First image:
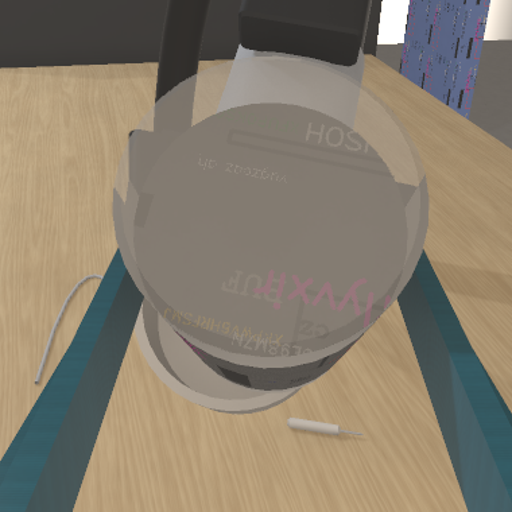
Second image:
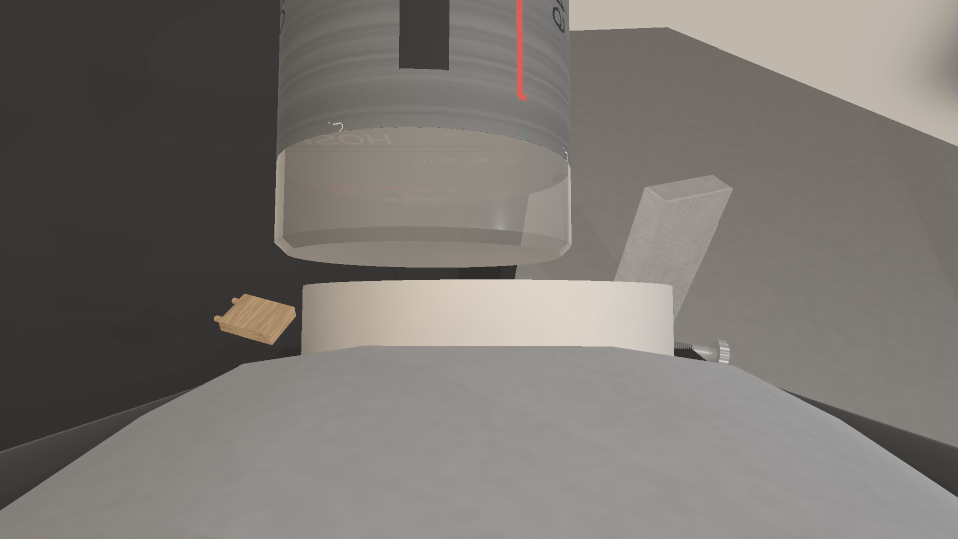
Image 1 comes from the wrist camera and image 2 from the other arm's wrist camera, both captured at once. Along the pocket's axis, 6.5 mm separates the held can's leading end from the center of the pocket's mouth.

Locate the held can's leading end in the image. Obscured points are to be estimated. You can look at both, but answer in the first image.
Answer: [269, 302]
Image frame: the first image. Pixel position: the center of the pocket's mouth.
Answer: [234, 300]
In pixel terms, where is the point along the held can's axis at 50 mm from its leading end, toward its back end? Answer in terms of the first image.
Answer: [269, 269]
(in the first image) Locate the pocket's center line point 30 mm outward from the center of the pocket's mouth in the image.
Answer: [230, 283]
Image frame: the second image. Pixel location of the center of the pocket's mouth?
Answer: [486, 288]
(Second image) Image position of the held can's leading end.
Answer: [426, 257]
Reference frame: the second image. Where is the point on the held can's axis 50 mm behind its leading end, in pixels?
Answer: [428, 25]
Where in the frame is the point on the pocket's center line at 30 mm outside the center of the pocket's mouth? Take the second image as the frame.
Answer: [486, 148]
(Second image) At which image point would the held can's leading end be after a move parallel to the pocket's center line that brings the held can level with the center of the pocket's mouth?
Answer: [426, 288]
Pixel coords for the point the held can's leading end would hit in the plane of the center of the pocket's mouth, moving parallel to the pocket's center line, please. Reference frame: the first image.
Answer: [269, 305]
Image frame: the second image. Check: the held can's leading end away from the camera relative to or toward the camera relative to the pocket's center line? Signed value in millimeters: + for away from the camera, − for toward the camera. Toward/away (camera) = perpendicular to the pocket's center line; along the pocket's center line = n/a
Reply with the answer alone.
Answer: -0.5
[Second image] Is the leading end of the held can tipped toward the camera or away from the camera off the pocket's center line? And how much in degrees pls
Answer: 0 degrees
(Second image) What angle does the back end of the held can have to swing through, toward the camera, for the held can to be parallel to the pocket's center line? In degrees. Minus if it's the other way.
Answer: 0
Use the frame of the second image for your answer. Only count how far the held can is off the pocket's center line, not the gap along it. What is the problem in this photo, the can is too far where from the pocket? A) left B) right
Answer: A
